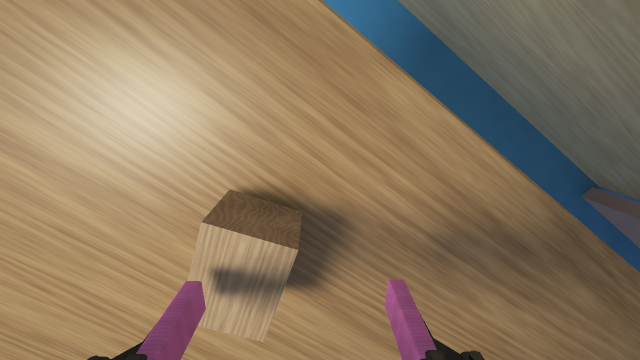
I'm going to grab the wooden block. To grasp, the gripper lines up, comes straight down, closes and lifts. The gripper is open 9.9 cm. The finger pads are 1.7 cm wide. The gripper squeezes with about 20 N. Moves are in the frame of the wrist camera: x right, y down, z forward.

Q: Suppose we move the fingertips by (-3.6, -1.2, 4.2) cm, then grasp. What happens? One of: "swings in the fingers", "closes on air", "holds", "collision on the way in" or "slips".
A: holds

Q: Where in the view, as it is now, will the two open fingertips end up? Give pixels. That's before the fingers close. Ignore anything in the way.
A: (179, 252) and (320, 251)

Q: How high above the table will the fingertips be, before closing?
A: 1.8 cm

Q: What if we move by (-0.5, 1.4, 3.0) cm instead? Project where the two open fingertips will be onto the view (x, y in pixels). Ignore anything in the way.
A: (216, 297) and (367, 295)

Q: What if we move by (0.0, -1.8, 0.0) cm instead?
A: (204, 262) and (386, 261)

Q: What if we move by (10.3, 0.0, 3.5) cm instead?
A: (380, 272) and (525, 271)
